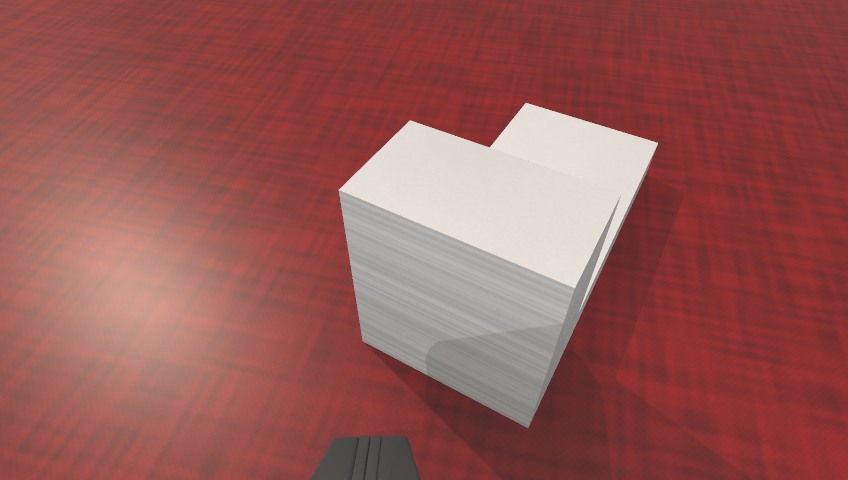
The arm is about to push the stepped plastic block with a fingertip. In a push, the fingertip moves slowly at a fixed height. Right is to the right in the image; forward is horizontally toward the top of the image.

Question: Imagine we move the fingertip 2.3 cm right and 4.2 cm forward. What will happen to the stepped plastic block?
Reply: It slides along with almost no turn.

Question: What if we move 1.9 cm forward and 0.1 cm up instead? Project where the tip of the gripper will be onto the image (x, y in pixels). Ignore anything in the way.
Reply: [376, 359]
